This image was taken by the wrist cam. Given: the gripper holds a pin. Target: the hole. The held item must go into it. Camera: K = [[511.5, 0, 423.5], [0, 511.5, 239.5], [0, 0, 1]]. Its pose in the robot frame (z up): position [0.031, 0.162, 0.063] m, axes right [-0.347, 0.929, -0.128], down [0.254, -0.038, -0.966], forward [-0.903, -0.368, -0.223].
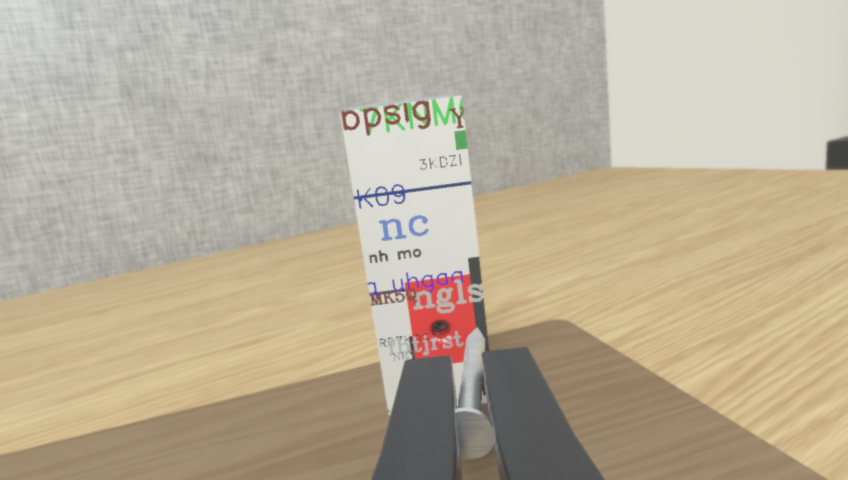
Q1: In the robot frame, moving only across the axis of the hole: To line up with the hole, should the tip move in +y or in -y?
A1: -y
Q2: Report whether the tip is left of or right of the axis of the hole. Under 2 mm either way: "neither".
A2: Right
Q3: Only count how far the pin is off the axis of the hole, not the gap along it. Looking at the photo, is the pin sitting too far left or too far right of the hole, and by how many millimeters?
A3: Too far right, 8.8 mm
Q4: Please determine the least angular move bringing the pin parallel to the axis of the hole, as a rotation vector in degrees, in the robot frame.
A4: [1, -2, 10]
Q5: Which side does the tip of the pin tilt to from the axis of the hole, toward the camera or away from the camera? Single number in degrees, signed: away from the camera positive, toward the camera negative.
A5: -1.7
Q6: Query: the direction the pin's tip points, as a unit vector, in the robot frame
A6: [-0.98, -0.21, 0.05]
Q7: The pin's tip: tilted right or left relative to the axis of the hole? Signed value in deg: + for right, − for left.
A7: +9.9
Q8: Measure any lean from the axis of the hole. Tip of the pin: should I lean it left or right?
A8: Left.
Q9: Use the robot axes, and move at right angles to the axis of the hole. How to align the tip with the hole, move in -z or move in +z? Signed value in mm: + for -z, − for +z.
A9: -0.5
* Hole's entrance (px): (440, 331)
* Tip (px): (477, 328)
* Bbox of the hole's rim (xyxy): [431, 322, 450, 340]
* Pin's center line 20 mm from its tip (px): (472, 371)
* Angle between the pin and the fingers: 7.0°
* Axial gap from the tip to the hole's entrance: 0.2 mm
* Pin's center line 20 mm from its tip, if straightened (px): (488, 366)
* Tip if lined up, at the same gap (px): (440, 331)
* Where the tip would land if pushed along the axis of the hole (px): (476, 328)
